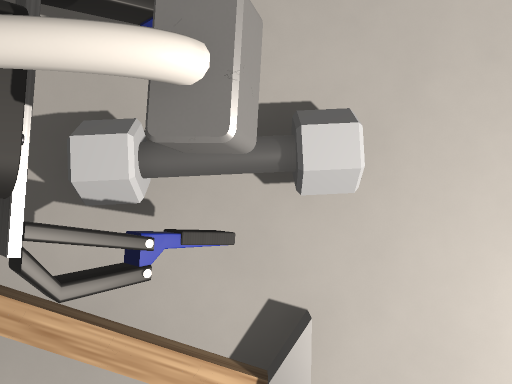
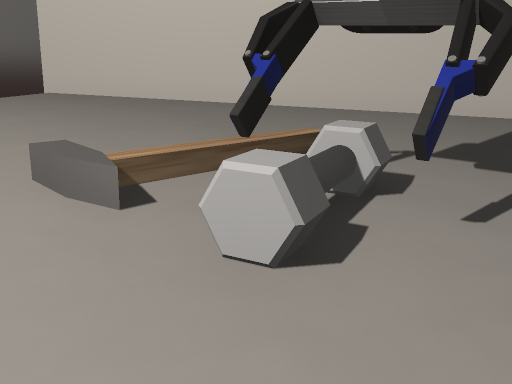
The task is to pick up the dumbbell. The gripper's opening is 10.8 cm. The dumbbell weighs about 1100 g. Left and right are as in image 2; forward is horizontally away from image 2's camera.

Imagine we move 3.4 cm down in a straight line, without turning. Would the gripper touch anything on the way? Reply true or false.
false
